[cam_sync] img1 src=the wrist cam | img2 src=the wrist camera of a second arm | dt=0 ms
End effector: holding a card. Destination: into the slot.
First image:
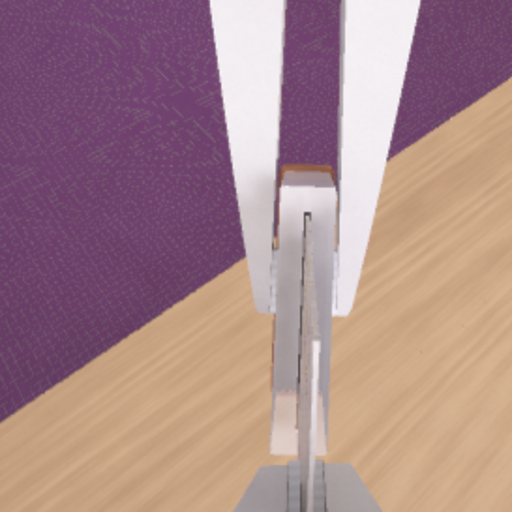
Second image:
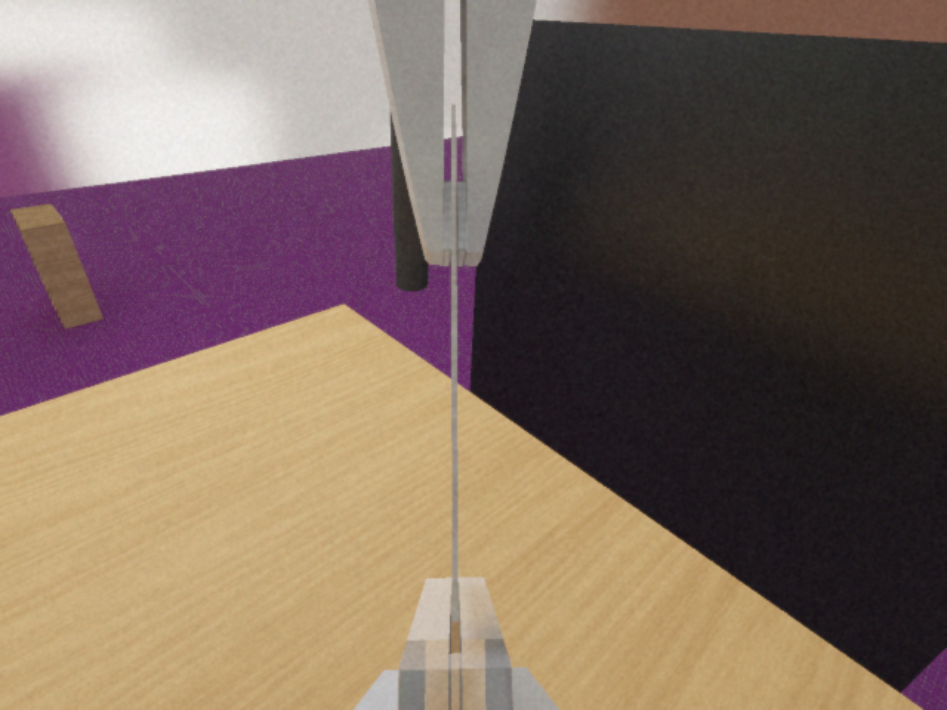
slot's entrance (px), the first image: [303, 319]
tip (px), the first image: [303, 324]
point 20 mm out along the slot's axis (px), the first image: [303, 349]
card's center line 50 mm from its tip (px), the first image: [305, 422]
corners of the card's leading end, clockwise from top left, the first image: [305, 221], [309, 221], [301, 429], [297, 429]
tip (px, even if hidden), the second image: [455, 586]
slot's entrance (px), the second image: [455, 608]
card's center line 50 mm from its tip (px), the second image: [454, 335]
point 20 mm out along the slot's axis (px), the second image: [455, 498]
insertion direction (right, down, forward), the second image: [0.01, 0.97, -0.24]
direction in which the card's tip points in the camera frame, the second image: [0.01, 0.97, -0.24]
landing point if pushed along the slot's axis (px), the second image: [455, 608]
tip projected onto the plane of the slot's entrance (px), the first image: [303, 319]
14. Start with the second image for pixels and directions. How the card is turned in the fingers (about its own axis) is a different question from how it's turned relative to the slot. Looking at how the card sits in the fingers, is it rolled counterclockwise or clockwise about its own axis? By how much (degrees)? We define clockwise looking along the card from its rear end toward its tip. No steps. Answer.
clockwise, 3 degrees
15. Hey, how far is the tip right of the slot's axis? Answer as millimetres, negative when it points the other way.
0
